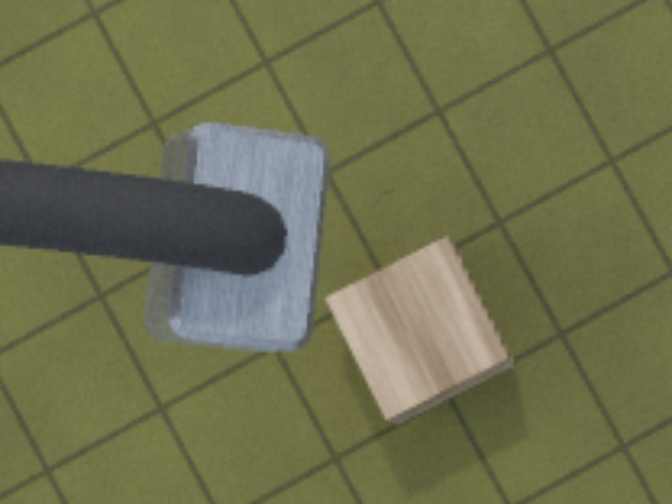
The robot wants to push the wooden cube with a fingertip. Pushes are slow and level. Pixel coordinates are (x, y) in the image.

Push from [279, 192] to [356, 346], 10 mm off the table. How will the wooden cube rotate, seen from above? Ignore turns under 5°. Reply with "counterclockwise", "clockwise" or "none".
counterclockwise
